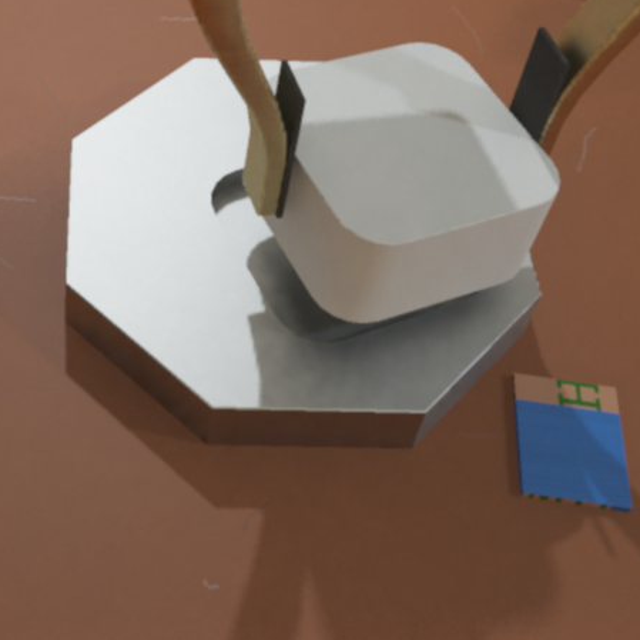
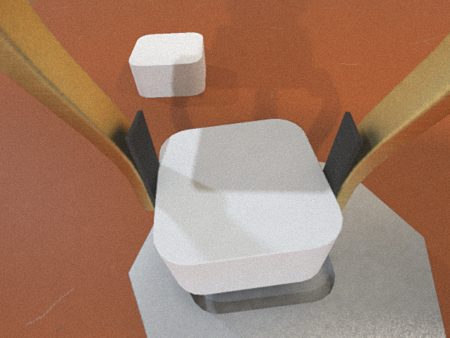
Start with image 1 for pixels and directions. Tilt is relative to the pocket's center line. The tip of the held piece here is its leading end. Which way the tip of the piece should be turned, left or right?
It should be turned to the right.

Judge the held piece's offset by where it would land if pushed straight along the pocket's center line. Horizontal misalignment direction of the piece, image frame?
right

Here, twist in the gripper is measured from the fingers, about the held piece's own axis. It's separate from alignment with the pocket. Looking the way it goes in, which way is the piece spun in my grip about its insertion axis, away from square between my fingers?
Counterclockwise

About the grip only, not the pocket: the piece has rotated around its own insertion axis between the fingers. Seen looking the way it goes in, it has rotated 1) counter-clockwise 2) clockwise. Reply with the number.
1

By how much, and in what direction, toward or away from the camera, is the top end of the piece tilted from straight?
2° away from the camera
